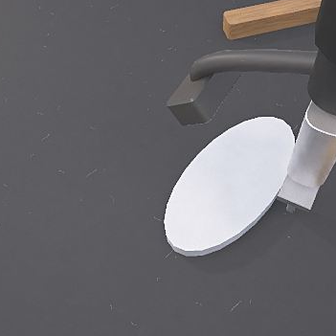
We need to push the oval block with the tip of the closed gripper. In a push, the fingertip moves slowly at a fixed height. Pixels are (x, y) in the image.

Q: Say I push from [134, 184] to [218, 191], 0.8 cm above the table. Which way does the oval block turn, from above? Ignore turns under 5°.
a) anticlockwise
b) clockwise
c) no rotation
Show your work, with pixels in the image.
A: In the image, it goes mostly right.
The center of mass is at [233, 180].
The push's line passes below the center of mass.
Pushing right, below the center of mass, turns it counterclockwise.
Answer: a
